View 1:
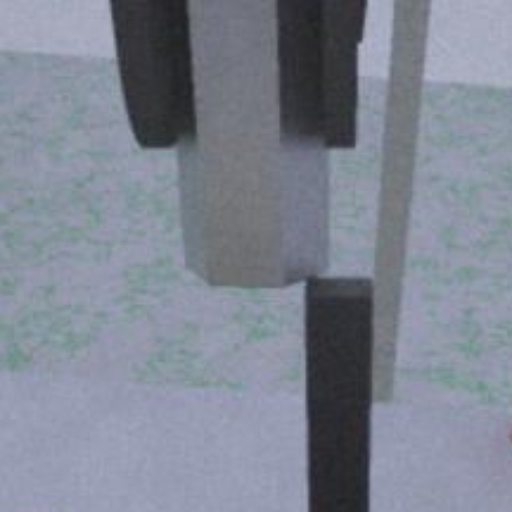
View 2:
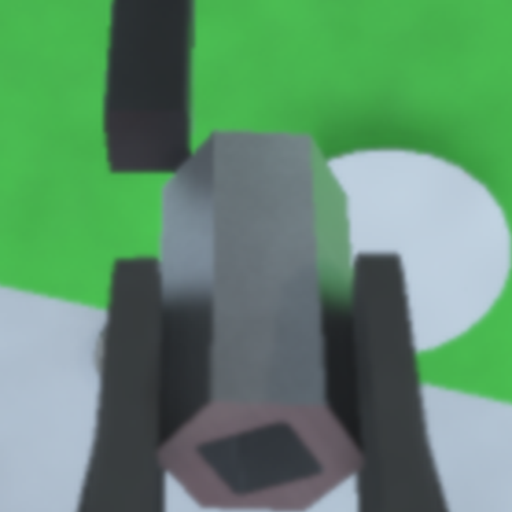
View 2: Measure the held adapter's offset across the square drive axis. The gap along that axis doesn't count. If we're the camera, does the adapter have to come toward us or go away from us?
toward us
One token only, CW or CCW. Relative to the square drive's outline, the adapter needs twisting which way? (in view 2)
CW
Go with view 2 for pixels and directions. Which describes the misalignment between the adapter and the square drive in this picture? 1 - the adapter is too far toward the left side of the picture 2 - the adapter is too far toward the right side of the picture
2
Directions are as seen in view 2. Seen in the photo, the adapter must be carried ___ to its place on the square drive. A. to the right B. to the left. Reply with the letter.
B
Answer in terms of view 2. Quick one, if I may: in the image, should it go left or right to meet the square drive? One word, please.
left
